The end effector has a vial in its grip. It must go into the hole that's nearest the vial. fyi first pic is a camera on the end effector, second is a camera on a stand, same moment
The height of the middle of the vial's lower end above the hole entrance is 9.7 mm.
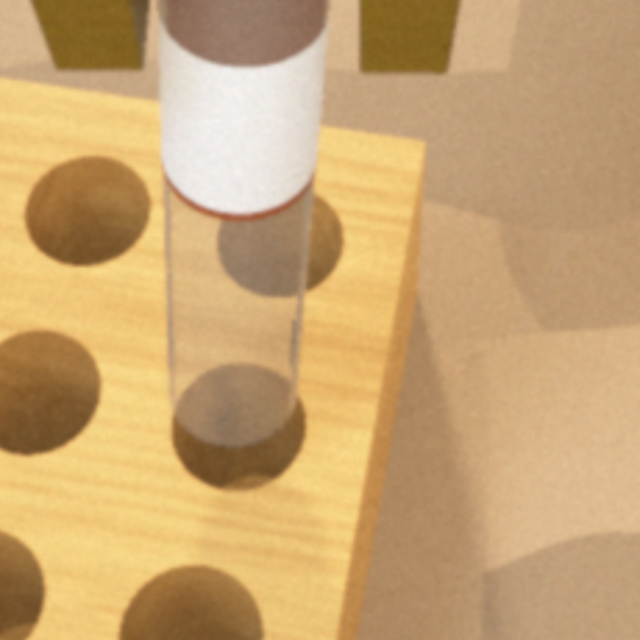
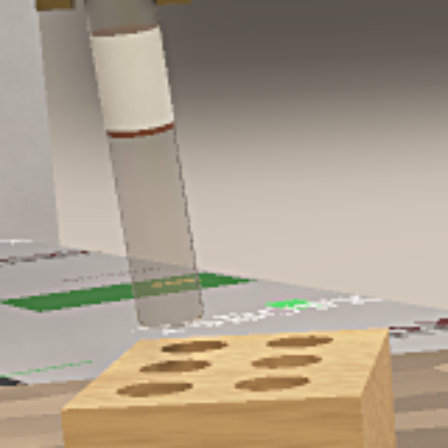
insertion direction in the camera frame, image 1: [0.00, 0.55, 0.84]

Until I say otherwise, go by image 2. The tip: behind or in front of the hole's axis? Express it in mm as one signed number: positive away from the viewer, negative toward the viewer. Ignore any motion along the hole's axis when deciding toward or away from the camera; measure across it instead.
+0.3
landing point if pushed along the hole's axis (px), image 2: (175, 366)
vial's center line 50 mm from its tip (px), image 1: (241, 86)

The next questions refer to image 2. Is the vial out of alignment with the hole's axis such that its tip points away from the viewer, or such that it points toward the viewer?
away
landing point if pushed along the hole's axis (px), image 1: (238, 428)
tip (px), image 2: (171, 320)

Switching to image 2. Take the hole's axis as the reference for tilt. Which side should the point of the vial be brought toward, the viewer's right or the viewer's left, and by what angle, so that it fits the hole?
The viewer's left, 4°
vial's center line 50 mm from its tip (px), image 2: (132, 81)
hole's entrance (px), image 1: (238, 425)
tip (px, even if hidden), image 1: (232, 393)
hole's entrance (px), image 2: (175, 366)
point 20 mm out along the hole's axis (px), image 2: (167, 271)

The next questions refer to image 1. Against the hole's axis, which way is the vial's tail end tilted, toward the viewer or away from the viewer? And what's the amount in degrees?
away, 7 deg
